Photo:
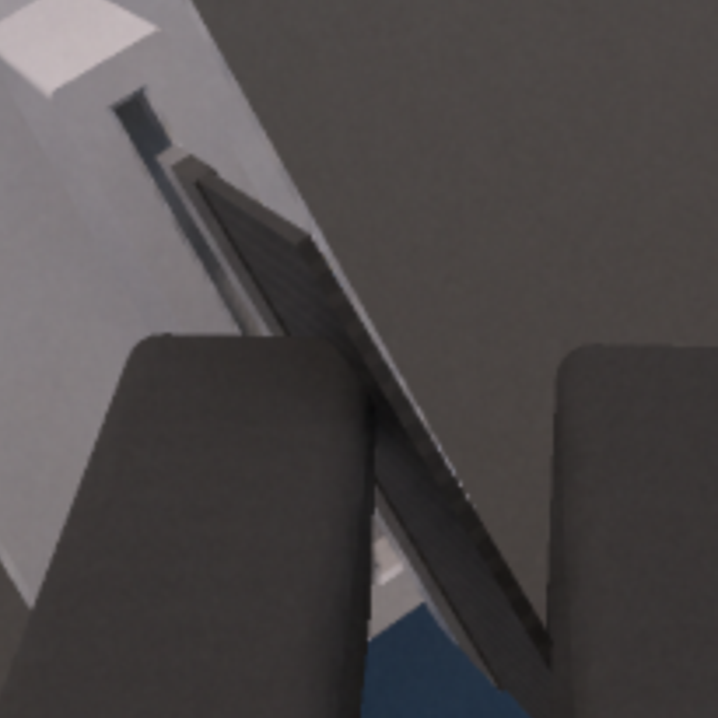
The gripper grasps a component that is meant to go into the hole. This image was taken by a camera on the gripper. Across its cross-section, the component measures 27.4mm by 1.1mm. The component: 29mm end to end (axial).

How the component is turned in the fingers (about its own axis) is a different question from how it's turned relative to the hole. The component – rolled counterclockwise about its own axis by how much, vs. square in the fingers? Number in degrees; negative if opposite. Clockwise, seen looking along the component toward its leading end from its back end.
33

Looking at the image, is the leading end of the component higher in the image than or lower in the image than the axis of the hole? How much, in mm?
lower, 2 mm

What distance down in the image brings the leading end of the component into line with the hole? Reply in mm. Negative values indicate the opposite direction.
-2

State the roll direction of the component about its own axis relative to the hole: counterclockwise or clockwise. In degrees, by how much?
counterclockwise, 1°

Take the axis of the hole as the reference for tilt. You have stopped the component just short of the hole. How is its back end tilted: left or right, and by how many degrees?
Left, 2°

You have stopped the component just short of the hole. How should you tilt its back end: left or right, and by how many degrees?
Right, 2°

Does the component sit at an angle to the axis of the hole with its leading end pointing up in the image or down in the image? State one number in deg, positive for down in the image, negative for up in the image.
3
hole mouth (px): [266, 340]
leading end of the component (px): [309, 389]
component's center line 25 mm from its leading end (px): [457, 523]
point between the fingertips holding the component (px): [462, 489]
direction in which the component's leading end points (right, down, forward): [-0.33, 0.01, 0.94]
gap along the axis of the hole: 4 mm
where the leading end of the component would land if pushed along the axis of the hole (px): [290, 371]
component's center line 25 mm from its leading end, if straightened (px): [482, 553]
